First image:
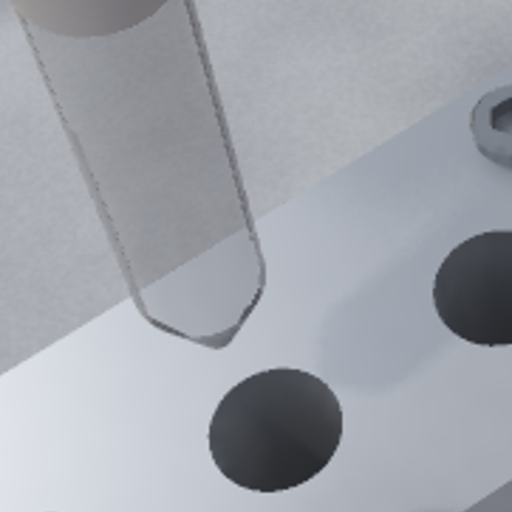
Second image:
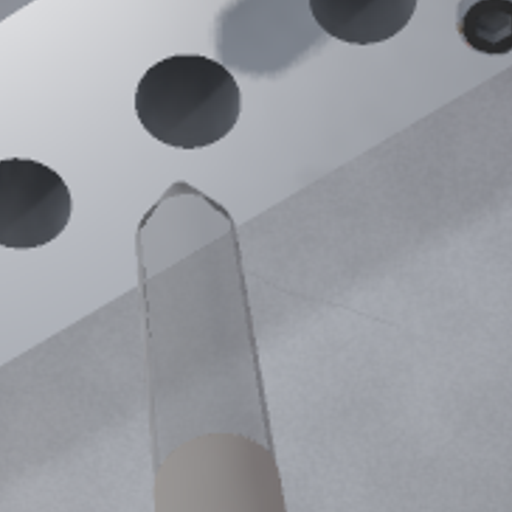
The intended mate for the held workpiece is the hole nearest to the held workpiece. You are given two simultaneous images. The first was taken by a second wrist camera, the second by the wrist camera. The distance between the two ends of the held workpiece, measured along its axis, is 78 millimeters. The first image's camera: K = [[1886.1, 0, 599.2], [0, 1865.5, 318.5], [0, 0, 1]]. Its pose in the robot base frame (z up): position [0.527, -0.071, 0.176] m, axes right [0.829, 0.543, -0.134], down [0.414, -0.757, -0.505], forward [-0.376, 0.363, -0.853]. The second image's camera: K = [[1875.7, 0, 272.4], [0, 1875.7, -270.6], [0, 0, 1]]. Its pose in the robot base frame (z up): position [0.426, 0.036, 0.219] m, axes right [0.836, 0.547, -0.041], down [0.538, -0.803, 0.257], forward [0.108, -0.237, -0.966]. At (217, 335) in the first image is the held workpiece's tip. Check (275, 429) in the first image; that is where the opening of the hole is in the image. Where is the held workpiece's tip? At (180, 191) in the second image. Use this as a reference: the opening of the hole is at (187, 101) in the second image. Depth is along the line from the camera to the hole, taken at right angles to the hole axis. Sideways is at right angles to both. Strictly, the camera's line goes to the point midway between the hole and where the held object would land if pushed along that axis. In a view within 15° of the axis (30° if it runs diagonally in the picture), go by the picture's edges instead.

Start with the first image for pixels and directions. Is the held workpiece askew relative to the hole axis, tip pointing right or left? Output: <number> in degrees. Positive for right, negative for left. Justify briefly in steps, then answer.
Tip at (217, 335)
30 mm back along its center line: (127, 68)
If it were straight, that would be at (62, 83)
The difference has a component of 63.8 px right
At about 19.19 px/mm, that's 63.8 / 19.19 = 3.3 mm
Its back end leans asin(3.3 / 30) = 6° that way, so its tip points left
So: -6
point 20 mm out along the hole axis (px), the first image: (199, 306)
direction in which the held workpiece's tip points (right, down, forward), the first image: [-0.02, 0.48, 0.88]
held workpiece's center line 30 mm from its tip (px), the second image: (207, 409)
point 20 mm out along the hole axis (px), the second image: (177, 220)
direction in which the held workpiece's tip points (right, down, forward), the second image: [-0.11, -0.29, 0.95]
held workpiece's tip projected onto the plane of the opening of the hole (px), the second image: (187, 101)
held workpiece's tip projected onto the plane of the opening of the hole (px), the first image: (275, 428)
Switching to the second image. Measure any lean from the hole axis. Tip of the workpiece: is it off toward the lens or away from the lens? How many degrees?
Away from the lens, 2°
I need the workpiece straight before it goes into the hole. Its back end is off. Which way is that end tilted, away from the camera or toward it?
Toward the camera.
